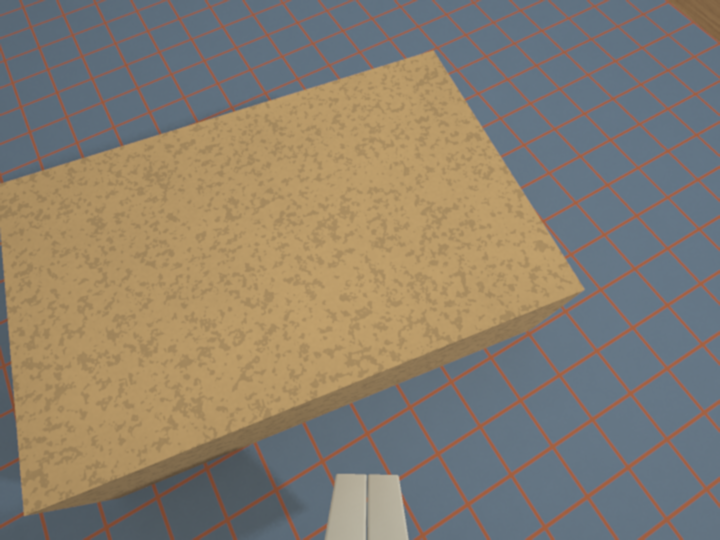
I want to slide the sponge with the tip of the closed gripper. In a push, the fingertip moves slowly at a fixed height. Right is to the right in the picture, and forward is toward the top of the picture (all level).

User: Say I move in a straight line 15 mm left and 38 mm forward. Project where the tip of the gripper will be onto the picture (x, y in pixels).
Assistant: (301, 316)

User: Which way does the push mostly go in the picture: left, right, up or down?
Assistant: up

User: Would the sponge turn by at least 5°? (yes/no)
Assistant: no

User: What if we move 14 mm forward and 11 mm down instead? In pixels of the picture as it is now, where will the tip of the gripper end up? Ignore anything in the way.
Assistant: (366, 427)

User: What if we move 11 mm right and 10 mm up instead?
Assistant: (433, 510)

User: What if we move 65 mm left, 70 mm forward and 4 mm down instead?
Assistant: (119, 203)
